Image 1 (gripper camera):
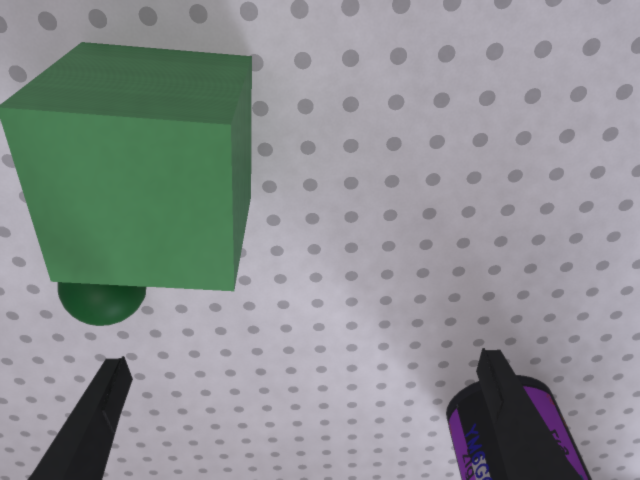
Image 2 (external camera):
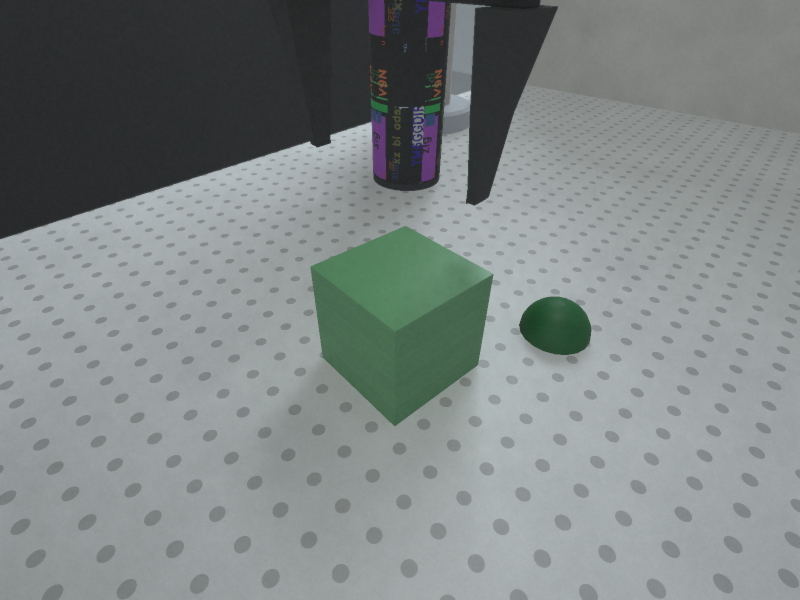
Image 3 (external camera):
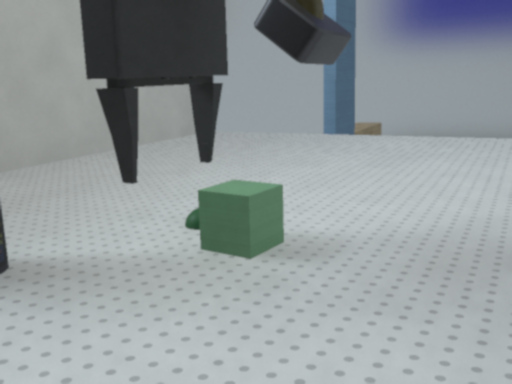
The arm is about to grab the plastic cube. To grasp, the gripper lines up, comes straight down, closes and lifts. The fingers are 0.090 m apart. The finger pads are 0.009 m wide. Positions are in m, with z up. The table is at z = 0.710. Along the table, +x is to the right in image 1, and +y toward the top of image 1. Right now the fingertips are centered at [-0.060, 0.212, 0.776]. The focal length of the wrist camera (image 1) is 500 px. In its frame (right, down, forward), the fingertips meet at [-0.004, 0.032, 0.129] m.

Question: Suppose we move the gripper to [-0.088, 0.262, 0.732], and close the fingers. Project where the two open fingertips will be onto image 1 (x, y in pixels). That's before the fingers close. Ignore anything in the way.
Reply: [25, 112] and [365, 105]

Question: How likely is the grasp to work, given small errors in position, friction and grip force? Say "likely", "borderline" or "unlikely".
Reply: likely

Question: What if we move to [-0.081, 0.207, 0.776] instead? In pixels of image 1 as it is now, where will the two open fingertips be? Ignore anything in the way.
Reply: [51, 380] and [394, 373]

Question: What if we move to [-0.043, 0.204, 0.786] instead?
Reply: [193, 418] and [551, 410]
